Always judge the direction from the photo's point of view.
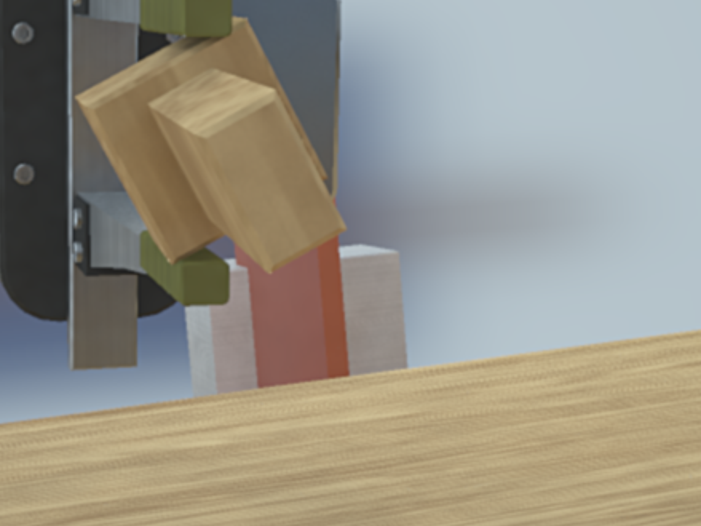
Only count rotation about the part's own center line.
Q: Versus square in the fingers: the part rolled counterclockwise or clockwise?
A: Counterclockwise
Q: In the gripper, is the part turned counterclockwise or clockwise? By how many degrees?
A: Counterclockwise, 28°
